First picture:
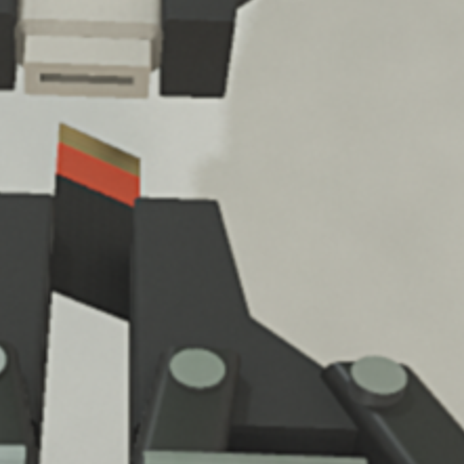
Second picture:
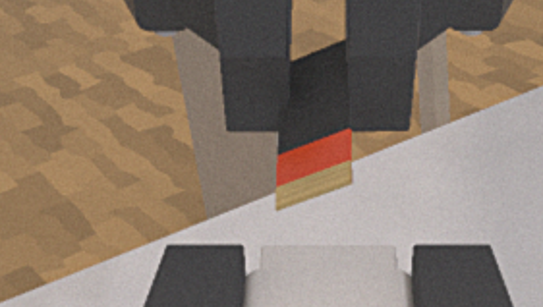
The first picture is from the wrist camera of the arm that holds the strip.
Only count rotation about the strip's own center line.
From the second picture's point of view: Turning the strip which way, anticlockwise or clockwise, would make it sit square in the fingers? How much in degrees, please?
Clockwise, 26.2°

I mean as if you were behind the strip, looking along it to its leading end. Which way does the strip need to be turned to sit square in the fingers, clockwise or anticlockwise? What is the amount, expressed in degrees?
Anticlockwise, 26.2°

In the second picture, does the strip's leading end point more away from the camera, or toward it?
Toward
